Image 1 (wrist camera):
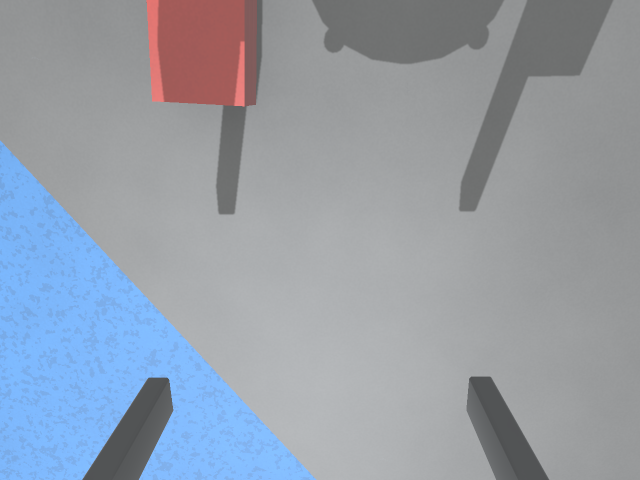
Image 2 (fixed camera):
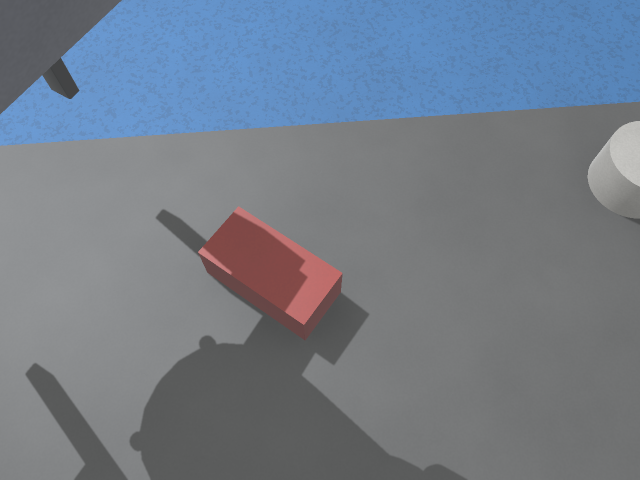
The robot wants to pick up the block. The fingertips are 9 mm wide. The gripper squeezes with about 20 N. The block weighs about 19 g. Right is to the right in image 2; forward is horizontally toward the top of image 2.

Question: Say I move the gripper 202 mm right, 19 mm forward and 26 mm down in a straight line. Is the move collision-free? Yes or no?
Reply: Yes
